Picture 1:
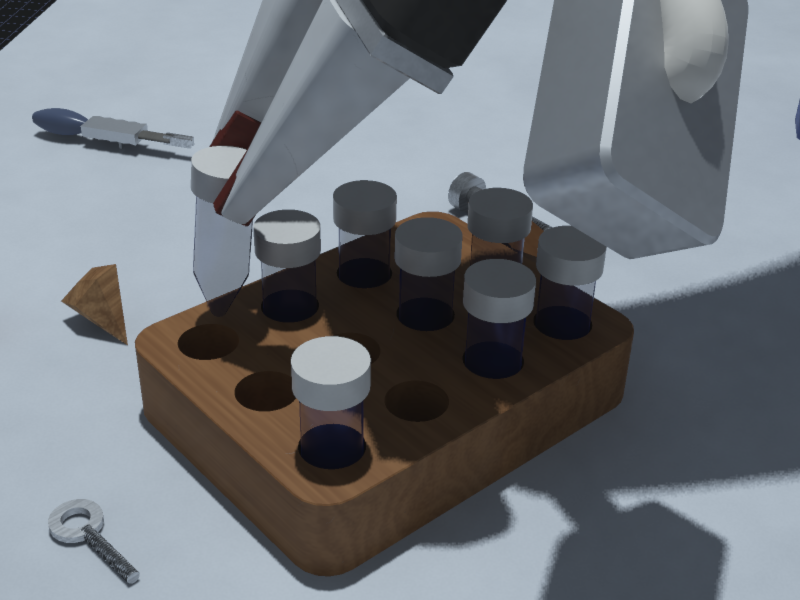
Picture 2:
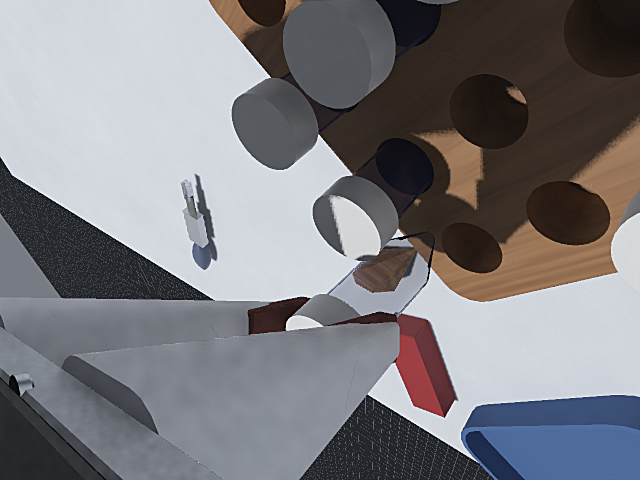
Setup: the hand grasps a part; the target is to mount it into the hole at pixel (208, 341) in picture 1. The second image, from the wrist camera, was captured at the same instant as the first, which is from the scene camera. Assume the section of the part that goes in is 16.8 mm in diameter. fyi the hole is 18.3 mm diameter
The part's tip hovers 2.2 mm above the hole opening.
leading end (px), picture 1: [218, 312]
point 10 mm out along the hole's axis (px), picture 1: [206, 314]
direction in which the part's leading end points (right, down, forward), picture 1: [-0.13, 0.83, 0.54]
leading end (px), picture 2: [428, 237]
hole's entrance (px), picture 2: [470, 248]
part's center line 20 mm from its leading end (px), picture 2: [392, 275]
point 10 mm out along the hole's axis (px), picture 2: [455, 271]
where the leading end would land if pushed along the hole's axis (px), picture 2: [432, 233]
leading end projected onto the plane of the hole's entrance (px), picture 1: [219, 318]
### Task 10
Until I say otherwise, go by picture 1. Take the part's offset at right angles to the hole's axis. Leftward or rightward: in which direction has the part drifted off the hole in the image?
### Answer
Rightward
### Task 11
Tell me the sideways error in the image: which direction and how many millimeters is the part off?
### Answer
Right, 4 mm
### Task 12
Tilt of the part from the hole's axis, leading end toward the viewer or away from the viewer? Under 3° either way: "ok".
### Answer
ok
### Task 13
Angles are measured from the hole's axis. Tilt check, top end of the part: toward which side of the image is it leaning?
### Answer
Right
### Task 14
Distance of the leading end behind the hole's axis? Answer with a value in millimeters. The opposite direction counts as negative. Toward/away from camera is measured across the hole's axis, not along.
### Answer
11
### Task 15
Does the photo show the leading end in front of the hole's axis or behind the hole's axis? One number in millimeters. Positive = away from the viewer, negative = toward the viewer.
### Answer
11
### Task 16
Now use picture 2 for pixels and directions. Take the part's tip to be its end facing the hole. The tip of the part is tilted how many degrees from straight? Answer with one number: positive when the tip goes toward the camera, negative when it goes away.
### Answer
-5.1°
